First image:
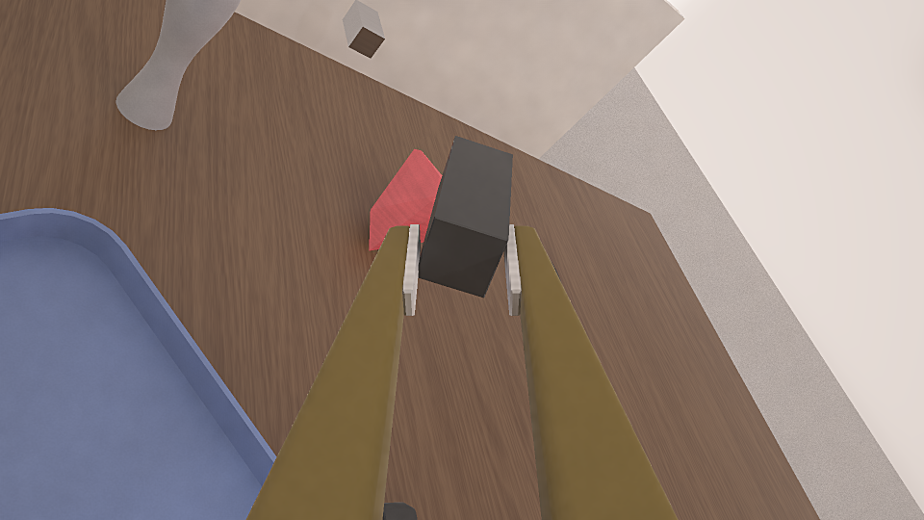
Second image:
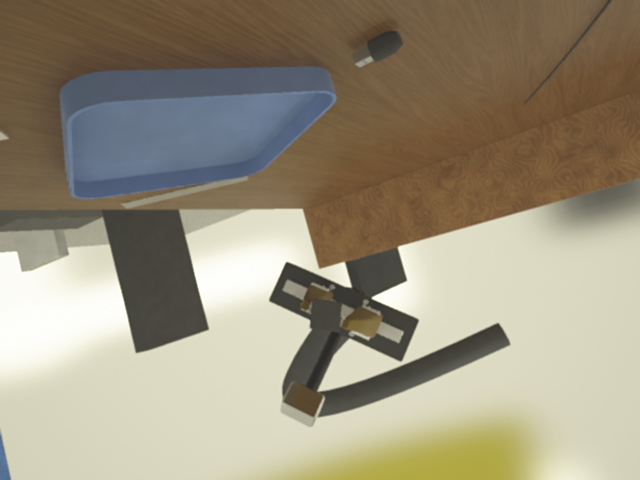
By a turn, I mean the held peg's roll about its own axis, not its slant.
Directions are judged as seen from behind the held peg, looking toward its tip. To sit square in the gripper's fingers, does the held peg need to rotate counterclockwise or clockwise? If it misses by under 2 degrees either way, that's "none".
Counterclockwise

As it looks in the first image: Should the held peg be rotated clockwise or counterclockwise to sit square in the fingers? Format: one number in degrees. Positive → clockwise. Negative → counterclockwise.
-17

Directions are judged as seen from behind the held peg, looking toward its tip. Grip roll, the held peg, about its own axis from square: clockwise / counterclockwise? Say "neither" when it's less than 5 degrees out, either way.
Clockwise

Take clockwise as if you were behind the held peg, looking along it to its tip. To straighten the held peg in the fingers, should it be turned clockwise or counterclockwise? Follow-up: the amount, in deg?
Counterclockwise, 17 degrees

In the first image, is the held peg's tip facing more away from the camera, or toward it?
Away
